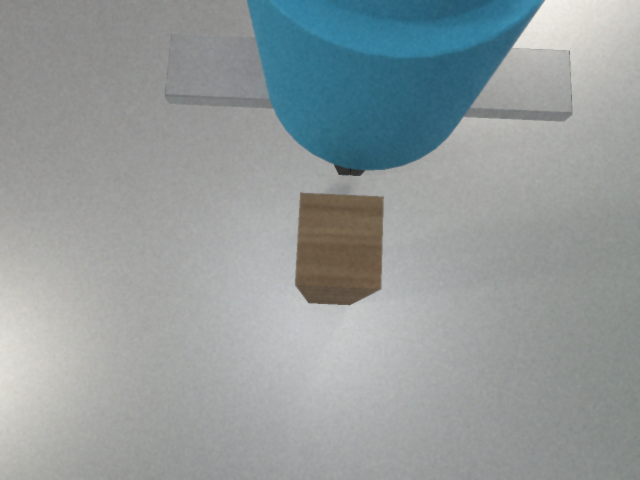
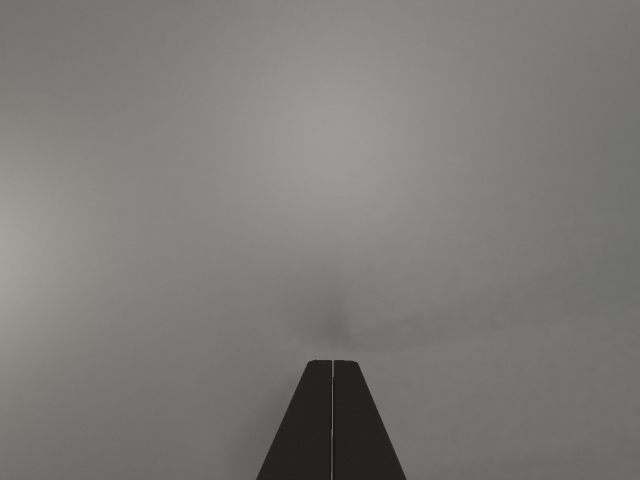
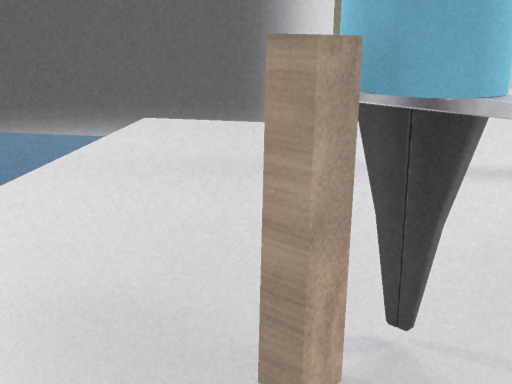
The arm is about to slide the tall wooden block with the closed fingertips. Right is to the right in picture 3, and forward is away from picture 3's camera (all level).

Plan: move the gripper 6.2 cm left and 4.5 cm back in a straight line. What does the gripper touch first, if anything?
The tall wooden block
